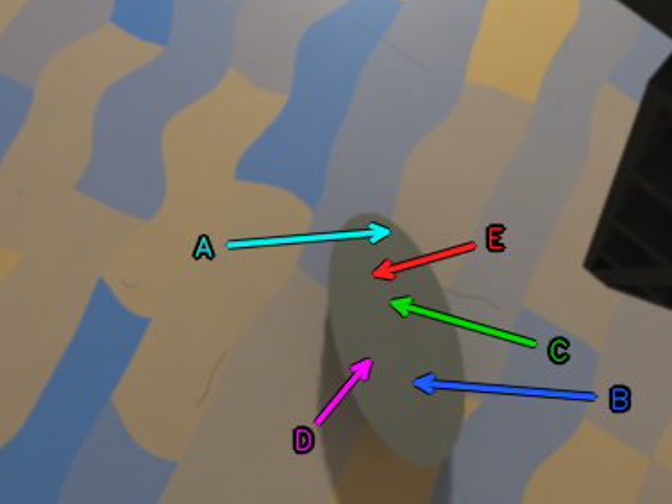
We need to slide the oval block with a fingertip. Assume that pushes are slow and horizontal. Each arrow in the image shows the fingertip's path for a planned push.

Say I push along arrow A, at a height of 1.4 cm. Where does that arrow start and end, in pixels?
From (229, 244) to (386, 231)

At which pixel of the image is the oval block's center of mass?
(392, 331)

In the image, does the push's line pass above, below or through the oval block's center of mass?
Above it

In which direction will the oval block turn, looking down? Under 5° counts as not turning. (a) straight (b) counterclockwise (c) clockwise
c
